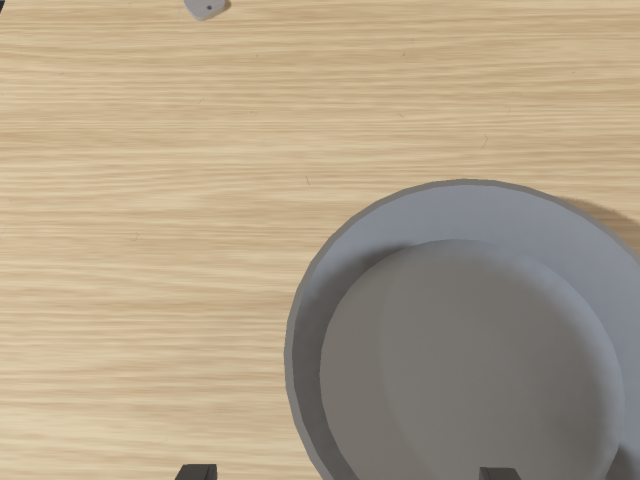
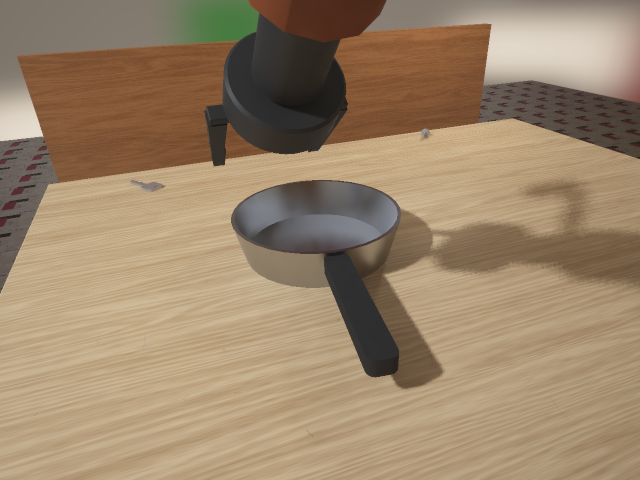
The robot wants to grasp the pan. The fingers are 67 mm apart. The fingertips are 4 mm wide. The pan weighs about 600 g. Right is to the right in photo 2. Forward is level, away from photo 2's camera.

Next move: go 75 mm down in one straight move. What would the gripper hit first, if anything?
Nothing
